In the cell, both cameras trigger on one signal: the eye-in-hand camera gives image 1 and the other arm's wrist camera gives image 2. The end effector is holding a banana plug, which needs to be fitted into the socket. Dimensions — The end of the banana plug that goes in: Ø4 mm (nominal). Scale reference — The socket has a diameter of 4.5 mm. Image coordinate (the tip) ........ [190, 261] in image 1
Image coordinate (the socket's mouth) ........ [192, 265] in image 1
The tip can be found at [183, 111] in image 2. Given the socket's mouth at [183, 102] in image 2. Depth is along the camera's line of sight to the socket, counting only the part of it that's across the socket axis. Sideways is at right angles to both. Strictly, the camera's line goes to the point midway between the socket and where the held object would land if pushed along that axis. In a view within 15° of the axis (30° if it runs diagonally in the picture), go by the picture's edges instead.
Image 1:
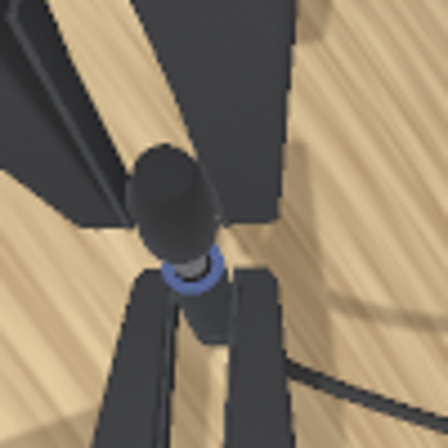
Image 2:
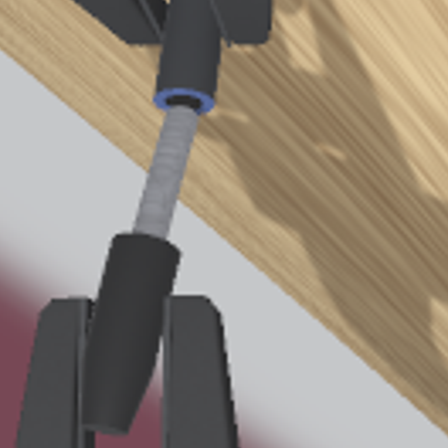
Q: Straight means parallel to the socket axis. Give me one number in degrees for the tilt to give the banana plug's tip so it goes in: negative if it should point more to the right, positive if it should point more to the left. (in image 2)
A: +8°
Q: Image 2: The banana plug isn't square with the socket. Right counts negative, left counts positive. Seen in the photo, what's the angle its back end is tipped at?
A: 8°
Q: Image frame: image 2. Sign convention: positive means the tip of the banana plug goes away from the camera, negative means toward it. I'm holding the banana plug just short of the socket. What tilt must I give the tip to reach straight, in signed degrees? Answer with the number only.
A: -7
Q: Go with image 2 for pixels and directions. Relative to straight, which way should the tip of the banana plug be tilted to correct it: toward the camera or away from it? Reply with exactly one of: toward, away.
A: toward
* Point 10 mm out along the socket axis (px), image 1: [179, 234]
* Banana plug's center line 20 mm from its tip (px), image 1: [178, 222]
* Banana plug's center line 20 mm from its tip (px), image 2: [142, 264]
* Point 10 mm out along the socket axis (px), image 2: [174, 180]
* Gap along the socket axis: 1.3 mm
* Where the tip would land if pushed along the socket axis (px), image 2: [185, 102]
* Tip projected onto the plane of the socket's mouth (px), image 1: [191, 265]
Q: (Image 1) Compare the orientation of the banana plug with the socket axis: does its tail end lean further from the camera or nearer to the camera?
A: Nearer
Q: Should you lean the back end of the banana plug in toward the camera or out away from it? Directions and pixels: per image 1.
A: away
